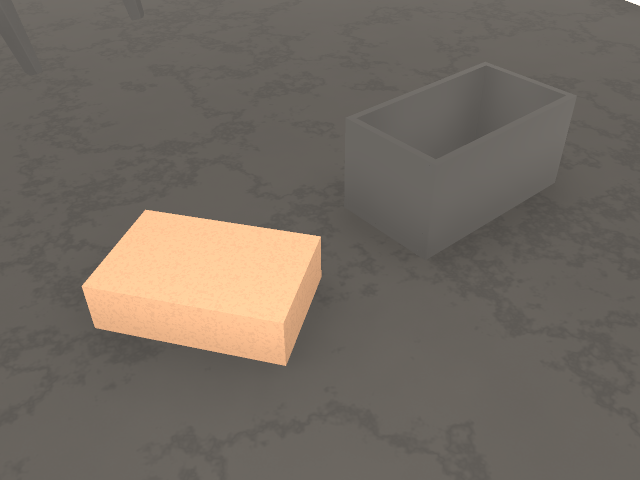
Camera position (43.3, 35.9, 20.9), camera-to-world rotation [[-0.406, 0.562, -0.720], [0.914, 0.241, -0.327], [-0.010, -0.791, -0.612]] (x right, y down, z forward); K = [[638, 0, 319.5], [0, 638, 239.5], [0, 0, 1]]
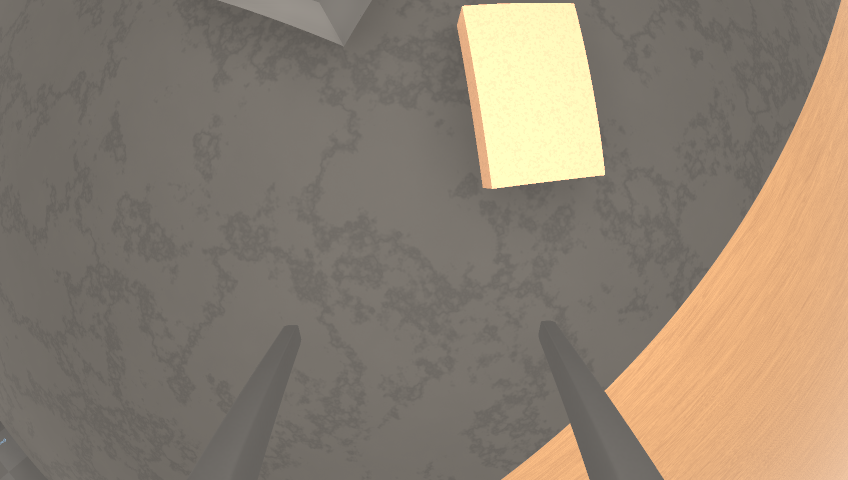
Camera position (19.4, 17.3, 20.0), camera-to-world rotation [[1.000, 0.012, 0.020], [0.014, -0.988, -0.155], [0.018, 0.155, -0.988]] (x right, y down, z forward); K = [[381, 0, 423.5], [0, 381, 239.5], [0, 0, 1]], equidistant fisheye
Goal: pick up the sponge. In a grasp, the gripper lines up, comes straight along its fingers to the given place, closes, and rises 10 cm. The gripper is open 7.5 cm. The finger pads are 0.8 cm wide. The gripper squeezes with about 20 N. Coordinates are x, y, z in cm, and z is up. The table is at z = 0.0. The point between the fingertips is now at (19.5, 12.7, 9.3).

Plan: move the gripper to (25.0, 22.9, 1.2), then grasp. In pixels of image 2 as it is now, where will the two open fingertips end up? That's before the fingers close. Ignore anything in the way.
(456, 73) and (593, 82)

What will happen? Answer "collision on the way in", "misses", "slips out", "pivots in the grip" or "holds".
holds

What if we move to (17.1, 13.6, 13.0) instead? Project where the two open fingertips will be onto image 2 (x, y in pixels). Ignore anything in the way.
(163, 347) and (485, 358)

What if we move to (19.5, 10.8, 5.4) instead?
(329, 338) and (507, 335)

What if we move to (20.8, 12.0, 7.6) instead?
(348, 334) and (555, 328)

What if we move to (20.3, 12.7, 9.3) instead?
(322, 334) and (561, 327)

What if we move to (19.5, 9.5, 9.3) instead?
(309, 415) and (528, 412)

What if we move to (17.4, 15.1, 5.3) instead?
(275, 238) and (461, 235)

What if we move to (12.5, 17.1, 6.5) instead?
(162, 192) and (330, 181)

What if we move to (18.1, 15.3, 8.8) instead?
(258, 247) and (498, 244)
